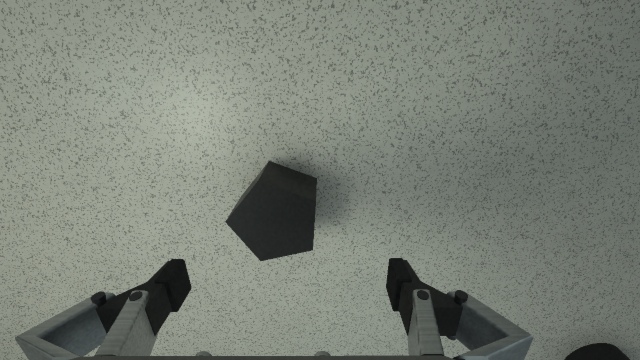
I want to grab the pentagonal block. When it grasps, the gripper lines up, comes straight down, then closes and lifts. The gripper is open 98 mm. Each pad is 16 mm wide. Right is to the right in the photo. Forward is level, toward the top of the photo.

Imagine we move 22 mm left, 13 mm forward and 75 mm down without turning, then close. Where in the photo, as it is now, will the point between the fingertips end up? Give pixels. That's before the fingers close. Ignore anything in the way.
(268, 186)

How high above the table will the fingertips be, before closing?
26 mm

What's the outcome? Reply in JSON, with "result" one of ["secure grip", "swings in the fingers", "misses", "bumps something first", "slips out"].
{"result": "secure grip"}
